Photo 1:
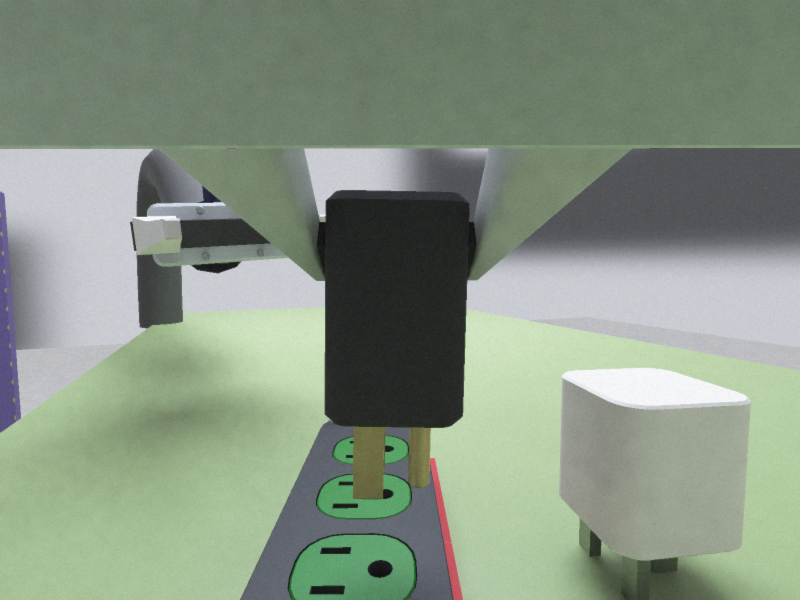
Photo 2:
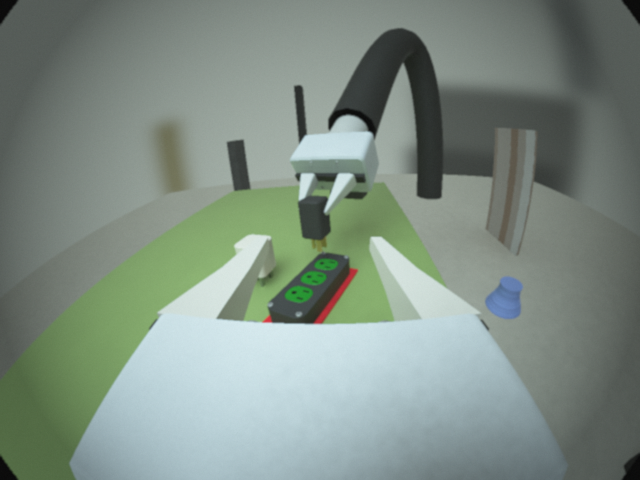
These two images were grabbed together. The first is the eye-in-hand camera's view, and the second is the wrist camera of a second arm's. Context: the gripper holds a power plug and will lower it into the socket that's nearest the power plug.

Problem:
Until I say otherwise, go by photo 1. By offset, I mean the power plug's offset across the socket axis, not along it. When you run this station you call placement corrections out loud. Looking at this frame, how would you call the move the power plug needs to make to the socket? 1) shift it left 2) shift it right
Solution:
1
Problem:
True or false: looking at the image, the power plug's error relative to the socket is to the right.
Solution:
True
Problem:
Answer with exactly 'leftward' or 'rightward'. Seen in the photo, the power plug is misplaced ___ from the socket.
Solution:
rightward
